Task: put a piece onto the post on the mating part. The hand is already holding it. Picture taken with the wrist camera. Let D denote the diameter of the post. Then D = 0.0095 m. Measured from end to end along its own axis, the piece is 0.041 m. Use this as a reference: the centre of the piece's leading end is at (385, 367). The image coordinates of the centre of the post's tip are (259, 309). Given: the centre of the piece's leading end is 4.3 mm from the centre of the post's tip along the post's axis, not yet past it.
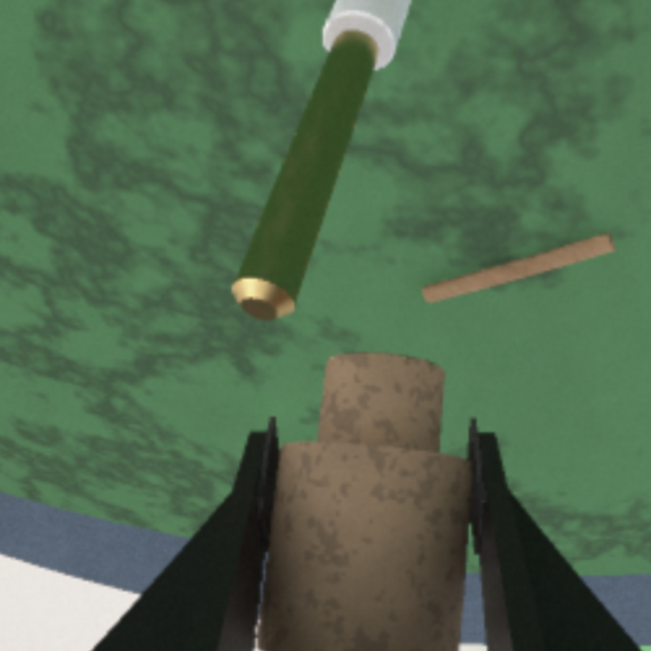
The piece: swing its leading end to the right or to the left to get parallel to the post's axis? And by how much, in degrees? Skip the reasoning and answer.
right, 9 degrees
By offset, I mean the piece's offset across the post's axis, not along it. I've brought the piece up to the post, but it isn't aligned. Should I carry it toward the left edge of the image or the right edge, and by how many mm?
The left edge, 19 mm
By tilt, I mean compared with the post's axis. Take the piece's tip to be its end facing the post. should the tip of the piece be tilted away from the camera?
yes
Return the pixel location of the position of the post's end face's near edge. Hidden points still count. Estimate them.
(260, 299)
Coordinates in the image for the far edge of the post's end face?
(257, 318)
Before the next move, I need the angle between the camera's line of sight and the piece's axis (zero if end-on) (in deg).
76 degrees
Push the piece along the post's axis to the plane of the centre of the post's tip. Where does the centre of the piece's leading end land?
(391, 341)
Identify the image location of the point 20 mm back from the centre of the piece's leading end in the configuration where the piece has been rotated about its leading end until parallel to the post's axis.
(355, 498)
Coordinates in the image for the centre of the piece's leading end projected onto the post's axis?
(250, 333)
